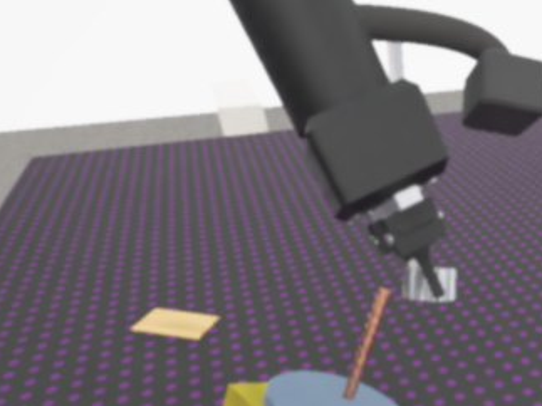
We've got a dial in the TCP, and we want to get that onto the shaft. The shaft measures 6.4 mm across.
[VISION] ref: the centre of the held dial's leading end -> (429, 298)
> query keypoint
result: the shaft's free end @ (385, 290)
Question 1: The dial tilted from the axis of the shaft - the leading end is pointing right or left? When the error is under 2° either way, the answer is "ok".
Right
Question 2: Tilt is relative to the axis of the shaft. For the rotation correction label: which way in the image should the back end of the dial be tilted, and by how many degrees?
Right, 18°
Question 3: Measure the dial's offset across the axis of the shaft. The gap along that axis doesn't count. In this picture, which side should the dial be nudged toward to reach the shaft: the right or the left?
It should be nudged toward the left.
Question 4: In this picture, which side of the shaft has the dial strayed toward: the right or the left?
It has strayed toward the right.
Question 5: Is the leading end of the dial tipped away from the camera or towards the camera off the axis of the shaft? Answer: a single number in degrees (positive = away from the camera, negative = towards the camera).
-5
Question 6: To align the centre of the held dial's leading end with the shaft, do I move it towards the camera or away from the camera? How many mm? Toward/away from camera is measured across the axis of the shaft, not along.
Unclear from this view: somewhere between 6 mm away and 25 mm away. A closer look or another angle would help.
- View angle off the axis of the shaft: 79°
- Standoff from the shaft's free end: 6 mm
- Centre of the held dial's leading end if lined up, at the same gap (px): (388, 279)
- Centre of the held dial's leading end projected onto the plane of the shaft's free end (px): (425, 308)
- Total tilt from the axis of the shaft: 19°
